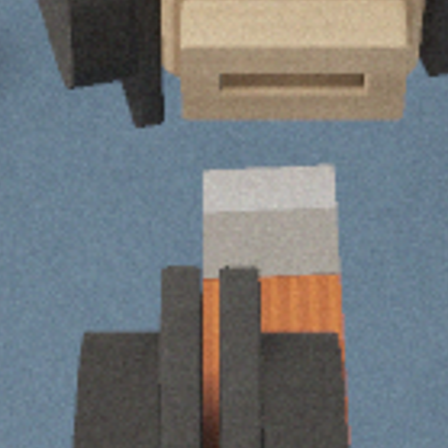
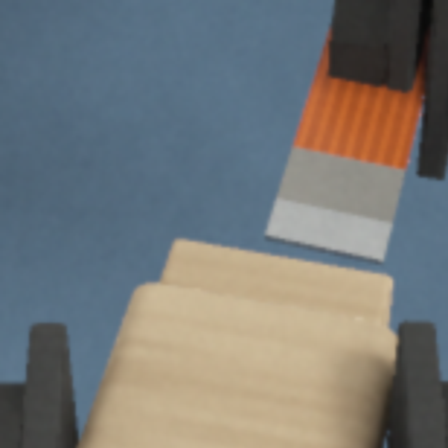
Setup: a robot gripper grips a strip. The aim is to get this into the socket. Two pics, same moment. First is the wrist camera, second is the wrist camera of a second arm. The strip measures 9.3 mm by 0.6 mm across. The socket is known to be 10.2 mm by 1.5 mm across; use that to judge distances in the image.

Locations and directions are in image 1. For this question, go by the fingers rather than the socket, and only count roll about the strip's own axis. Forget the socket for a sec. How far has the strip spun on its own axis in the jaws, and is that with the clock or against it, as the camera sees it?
4 degrees against the clock
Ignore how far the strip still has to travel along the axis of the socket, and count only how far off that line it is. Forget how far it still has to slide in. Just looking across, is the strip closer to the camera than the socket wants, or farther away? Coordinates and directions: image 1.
farther away
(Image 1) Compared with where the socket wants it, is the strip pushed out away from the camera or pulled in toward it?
Pushed out
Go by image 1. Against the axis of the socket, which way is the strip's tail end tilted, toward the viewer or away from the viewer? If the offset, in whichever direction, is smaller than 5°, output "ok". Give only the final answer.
ok
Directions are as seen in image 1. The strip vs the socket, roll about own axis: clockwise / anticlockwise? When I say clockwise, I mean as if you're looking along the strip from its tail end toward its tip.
anticlockwise
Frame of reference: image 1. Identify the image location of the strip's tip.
(268, 170)
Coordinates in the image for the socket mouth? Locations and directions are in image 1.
(293, 83)
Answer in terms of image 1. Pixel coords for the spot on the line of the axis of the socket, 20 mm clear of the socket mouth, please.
(302, 297)
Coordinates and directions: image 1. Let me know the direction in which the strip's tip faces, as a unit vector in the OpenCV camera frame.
[0.01, -0.72, 0.69]
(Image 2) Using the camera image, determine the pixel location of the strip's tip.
(323, 250)
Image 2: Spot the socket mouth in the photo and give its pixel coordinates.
(281, 291)
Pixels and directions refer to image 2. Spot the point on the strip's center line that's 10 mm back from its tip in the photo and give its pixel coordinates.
(348, 160)
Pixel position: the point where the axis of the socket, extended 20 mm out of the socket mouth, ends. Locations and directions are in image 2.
(334, 110)
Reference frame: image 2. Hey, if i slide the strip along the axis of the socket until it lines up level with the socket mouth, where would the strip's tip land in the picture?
(305, 314)
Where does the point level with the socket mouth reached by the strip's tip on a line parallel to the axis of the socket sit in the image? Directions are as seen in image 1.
(266, 104)
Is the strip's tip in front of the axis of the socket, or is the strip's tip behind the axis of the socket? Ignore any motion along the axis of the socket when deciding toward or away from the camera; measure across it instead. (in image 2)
behind
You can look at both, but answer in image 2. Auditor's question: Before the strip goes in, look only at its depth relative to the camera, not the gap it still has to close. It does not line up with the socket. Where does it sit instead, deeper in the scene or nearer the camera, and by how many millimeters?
Deeper in the scene, 1.8 mm
